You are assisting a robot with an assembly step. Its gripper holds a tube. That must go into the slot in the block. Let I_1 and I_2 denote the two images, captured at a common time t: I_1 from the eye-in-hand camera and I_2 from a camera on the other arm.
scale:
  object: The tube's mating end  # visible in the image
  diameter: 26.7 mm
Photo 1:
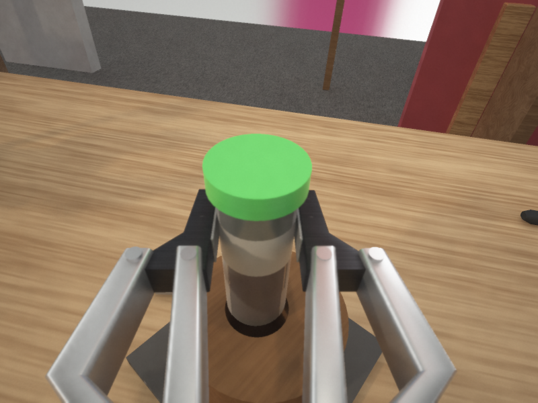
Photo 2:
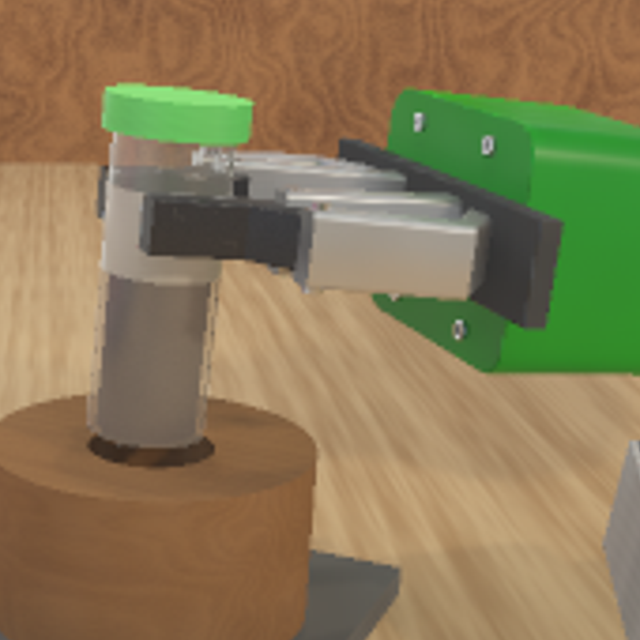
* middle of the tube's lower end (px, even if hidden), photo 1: (256, 298)
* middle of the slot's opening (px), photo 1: (257, 306)
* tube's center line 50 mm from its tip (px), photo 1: (257, 224)
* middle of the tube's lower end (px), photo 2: (145, 431)
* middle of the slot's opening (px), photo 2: (151, 445)
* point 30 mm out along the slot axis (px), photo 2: (155, 319)
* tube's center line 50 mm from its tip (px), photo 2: (166, 216)
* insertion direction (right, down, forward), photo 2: [-0.06, 0.93, 0.36]
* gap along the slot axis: 3.7 mm
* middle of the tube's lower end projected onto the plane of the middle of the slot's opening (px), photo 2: (144, 447)
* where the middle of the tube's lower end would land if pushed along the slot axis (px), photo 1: (256, 303)
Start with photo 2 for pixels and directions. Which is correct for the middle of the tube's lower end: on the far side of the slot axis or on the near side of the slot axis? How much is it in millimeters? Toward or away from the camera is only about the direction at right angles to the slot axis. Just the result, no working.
near side, 1.0 mm
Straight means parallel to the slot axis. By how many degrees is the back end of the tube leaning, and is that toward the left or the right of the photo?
3°, toward the right.
